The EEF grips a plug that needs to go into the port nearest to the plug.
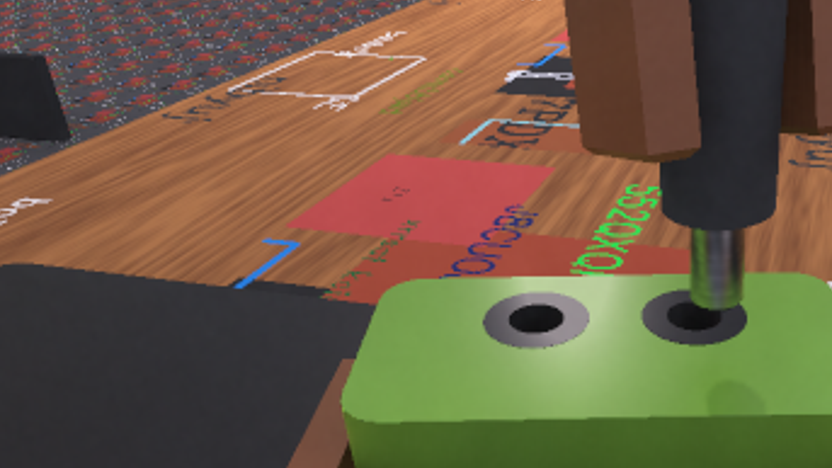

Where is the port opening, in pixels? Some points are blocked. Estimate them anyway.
(694, 316)
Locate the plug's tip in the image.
(716, 302)
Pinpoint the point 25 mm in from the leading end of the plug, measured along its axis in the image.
(720, 60)
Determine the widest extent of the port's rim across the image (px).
55 px
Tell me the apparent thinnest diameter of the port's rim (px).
29 px
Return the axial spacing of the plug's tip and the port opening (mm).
5 mm
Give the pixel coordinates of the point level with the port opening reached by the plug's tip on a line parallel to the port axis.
(714, 339)
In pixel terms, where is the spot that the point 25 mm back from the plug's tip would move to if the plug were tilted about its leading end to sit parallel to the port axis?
(731, 61)
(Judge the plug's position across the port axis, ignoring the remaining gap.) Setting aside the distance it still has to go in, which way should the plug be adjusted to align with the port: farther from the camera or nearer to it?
Farther
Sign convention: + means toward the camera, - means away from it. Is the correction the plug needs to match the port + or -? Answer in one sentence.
The correction is -.
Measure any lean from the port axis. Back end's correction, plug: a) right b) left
a
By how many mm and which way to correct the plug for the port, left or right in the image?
2 mm left
